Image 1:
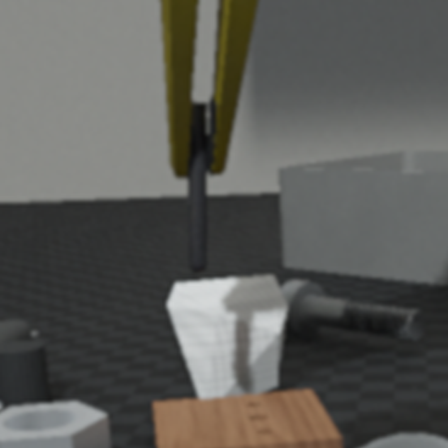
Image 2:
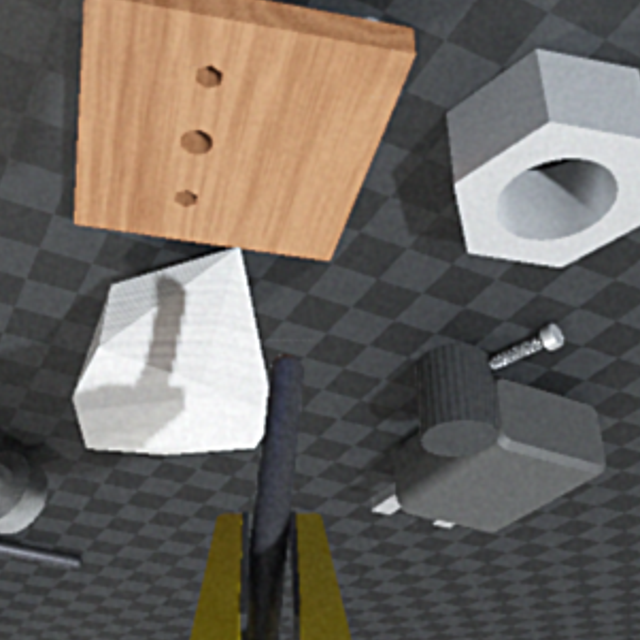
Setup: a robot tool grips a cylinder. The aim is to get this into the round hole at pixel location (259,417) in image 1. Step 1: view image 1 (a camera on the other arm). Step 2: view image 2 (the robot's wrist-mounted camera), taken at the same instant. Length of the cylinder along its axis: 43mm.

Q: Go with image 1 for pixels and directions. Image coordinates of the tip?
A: (197, 272)
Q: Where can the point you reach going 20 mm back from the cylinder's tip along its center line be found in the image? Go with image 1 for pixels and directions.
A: (197, 195)
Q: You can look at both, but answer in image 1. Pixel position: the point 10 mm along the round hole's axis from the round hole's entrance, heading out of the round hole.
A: (257, 384)
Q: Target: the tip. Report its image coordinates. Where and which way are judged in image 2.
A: (288, 356)
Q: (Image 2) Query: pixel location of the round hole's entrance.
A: (196, 142)
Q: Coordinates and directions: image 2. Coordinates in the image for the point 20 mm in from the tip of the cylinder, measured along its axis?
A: (275, 481)
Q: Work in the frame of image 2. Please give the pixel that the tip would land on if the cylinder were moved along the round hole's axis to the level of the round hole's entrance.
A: (288, 141)
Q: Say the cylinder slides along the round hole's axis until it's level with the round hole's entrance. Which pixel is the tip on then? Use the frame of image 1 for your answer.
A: (208, 425)
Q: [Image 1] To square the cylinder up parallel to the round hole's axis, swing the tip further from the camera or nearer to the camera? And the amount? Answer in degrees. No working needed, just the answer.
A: 3° further
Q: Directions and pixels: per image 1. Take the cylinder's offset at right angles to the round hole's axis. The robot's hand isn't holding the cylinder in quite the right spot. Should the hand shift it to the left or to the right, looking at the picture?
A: It should shift it to the right.
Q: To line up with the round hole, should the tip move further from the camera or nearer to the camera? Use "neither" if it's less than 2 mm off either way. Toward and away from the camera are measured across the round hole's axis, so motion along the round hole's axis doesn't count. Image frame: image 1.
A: further
